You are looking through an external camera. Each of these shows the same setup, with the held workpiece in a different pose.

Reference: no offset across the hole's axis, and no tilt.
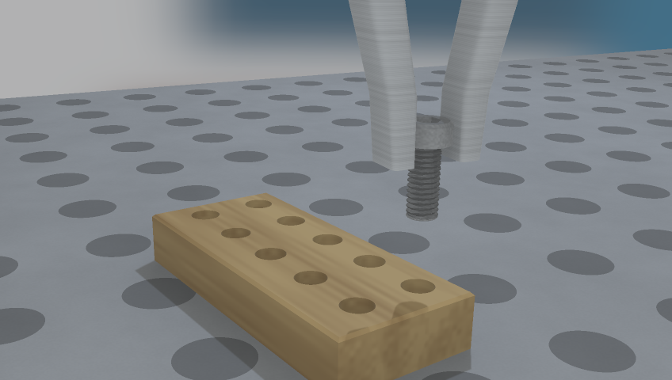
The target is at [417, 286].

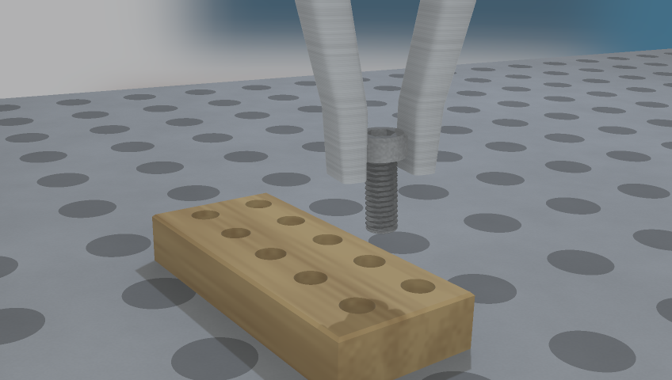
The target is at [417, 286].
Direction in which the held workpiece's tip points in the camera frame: [0.03, 0.95, 0.32]

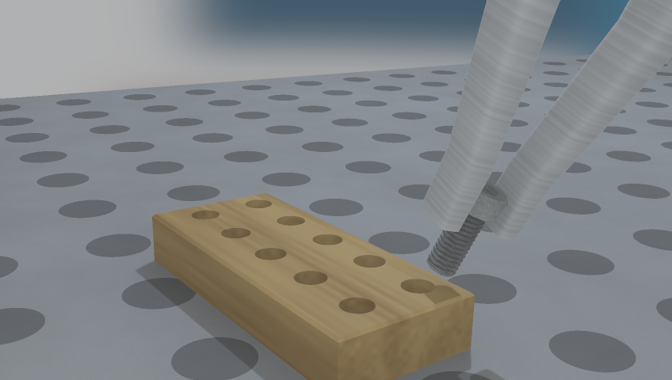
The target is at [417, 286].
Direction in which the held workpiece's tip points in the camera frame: [-0.40, 0.82, 0.40]

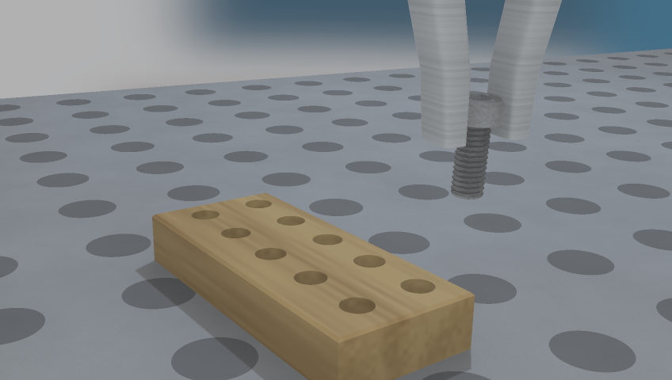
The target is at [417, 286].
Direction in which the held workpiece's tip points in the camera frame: [-0.05, 0.93, 0.36]

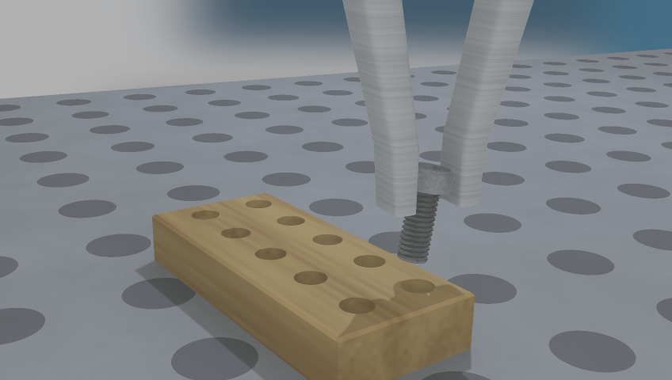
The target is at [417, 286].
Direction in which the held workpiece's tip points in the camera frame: [-0.16, 0.97, 0.21]

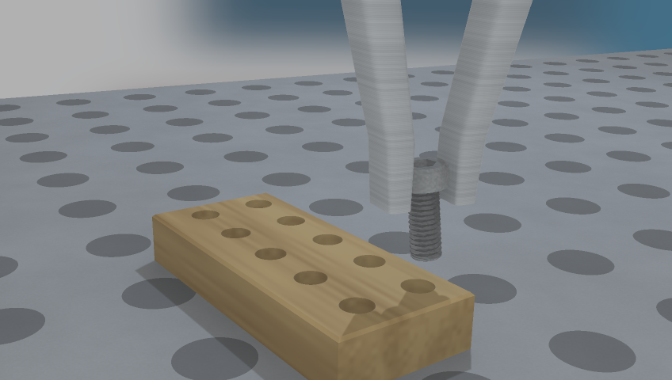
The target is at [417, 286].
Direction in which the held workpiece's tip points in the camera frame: [0.08, 0.95, 0.31]

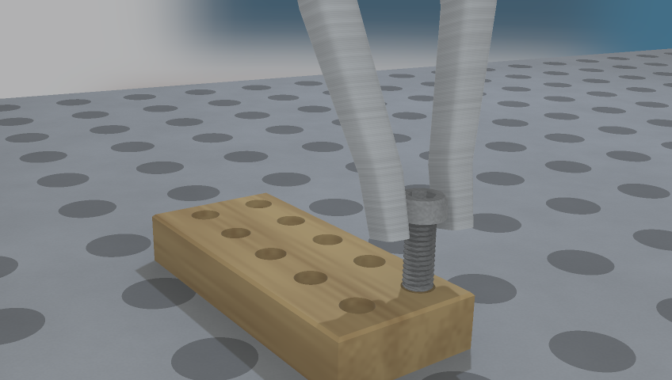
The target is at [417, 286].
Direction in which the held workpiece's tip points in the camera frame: [-0.02, 0.95, 0.30]
